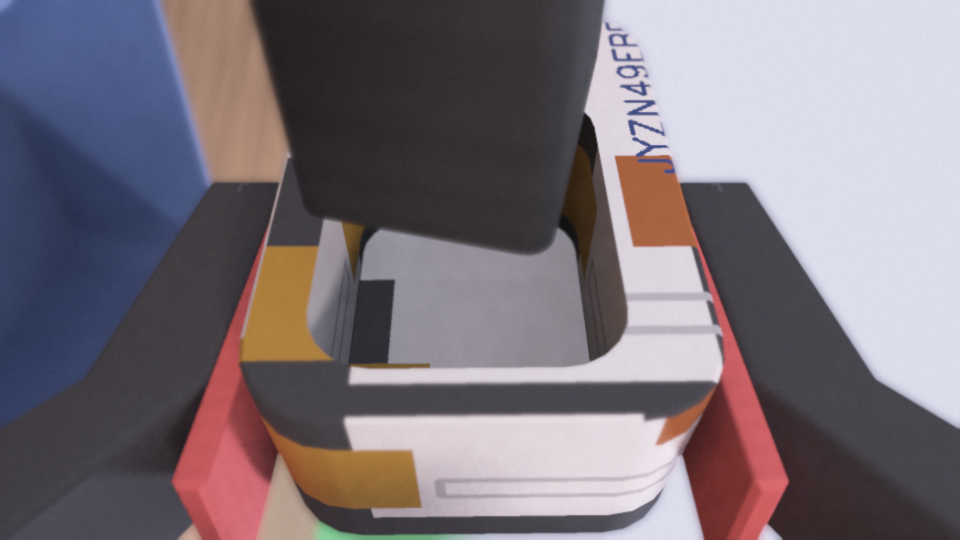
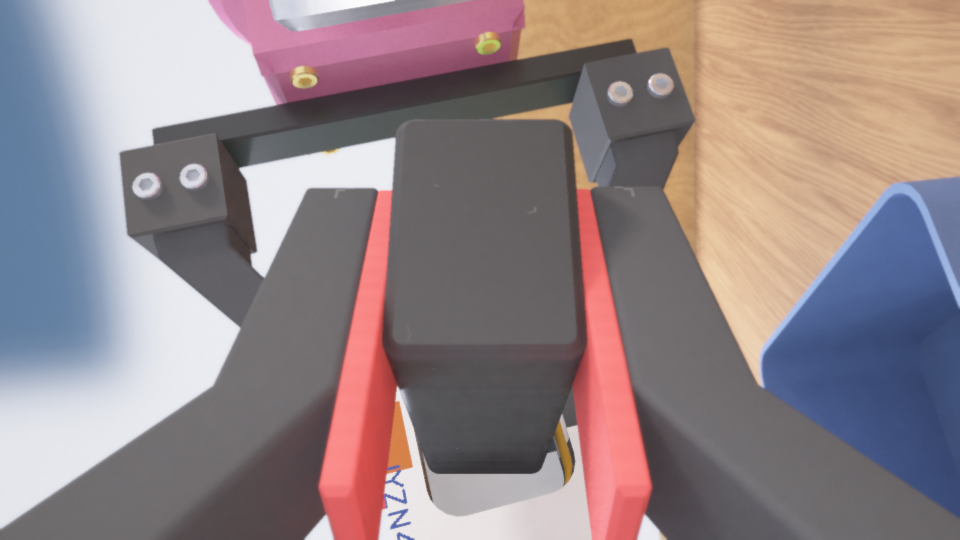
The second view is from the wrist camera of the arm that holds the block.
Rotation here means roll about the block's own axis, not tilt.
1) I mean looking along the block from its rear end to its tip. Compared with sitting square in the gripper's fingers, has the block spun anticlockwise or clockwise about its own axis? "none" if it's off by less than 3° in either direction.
none
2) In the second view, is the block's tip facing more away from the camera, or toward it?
Away
